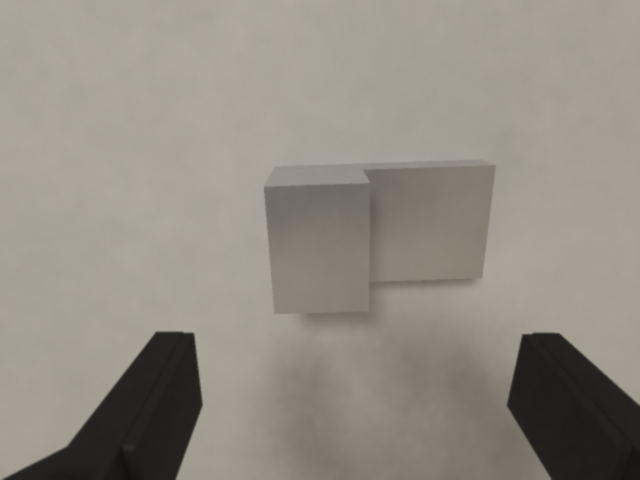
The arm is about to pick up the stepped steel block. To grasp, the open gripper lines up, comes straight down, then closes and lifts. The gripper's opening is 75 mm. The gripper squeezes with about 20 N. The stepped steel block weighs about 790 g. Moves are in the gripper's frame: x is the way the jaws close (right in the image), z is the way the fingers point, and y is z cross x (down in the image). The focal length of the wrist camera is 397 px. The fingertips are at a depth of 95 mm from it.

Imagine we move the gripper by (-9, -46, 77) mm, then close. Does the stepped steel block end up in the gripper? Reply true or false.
false

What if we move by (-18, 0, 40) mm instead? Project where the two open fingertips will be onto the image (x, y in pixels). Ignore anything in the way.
(179, 290) and (404, 291)

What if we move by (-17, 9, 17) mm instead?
(161, 356) and (422, 356)
